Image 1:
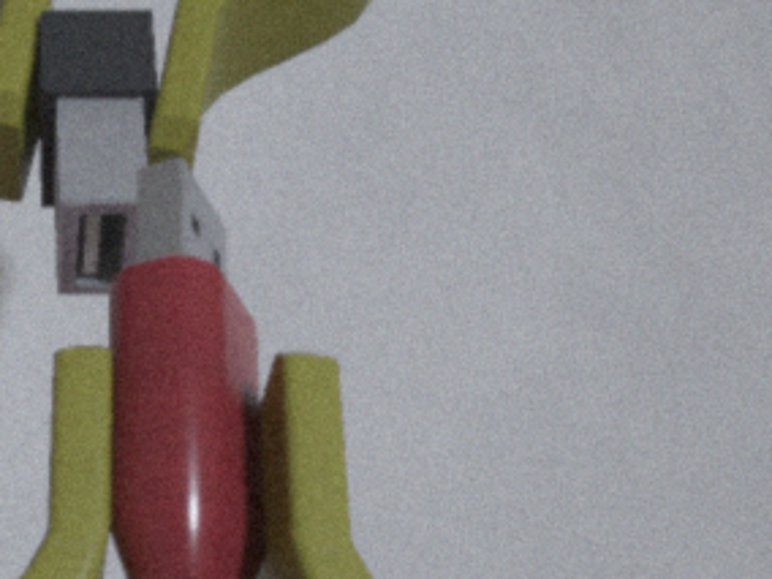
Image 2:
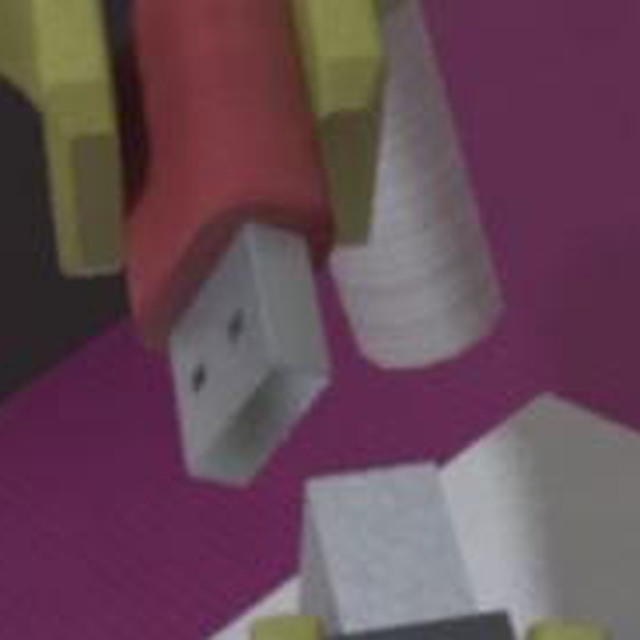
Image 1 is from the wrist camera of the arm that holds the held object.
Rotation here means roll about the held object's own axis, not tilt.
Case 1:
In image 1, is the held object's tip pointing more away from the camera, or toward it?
Away
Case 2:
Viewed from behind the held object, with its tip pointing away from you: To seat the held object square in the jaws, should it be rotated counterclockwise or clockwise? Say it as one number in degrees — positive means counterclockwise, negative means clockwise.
-27
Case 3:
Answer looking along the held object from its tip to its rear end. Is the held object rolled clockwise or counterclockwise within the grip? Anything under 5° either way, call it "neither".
Clockwise
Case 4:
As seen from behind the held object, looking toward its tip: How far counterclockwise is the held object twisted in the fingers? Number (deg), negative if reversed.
+27
